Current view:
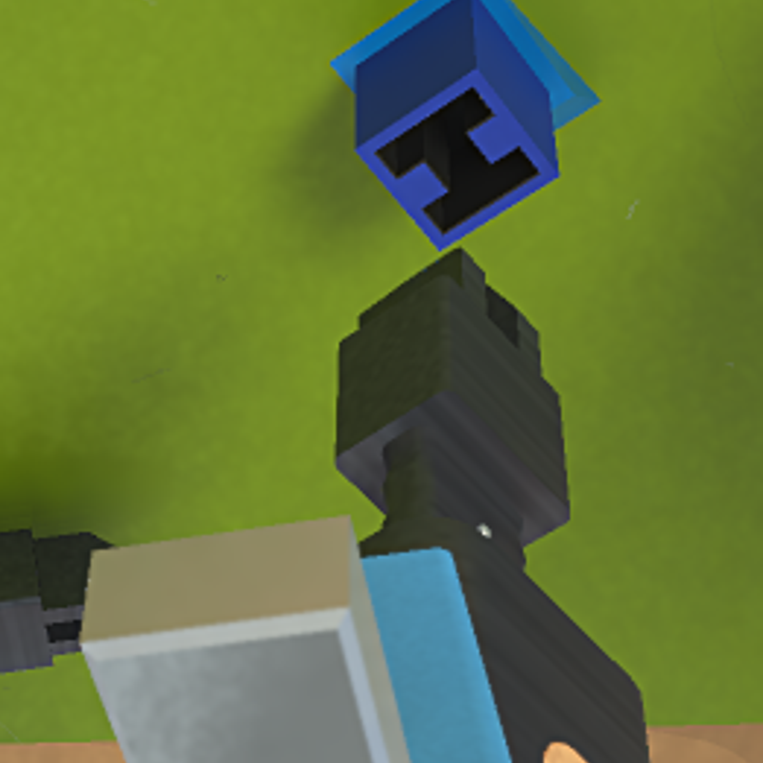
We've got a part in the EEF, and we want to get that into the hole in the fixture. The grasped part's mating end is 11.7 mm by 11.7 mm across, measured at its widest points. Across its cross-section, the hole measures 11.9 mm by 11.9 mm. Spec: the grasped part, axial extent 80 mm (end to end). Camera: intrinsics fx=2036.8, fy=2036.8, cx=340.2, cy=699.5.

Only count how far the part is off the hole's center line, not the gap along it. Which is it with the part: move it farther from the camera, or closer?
Move it farther from the camera, 2.2 mm.

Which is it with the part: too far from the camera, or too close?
Too close to the camera, 2.2 mm.

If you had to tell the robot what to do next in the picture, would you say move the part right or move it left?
I'd say move it right.

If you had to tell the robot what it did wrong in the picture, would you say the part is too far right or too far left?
I'd say it's too far left.
